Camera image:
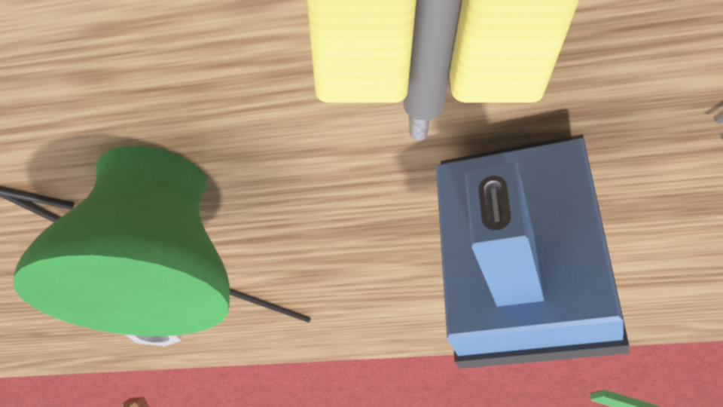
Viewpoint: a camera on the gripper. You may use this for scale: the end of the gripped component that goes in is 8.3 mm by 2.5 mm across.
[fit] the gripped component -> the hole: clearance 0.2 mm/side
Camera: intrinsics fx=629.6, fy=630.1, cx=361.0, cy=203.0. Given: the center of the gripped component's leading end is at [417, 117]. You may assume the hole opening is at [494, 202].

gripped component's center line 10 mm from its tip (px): [423, 67]
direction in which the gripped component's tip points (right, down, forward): [0.00, 0.51, 0.86]
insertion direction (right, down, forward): [0.33, 0.50, 0.80]
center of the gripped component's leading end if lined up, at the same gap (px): [464, 108]
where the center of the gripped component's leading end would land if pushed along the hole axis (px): [455, 207]
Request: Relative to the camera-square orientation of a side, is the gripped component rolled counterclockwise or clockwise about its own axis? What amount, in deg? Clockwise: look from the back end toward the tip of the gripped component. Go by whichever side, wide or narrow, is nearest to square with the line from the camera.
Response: counterclockwise, 8.1°
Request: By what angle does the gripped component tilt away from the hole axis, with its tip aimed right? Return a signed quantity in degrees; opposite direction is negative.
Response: -18.5
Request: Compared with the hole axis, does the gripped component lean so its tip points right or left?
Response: left
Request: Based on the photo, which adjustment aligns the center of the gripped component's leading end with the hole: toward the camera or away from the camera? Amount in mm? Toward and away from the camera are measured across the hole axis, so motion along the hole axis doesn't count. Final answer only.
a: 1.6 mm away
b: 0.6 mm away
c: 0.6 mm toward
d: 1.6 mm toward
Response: d
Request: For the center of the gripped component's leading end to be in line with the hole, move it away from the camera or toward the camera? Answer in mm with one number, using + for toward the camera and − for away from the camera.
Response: 1.6
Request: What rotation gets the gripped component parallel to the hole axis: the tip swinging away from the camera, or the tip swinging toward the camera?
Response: toward
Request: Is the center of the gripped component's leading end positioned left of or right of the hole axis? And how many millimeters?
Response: left, 6.4 mm
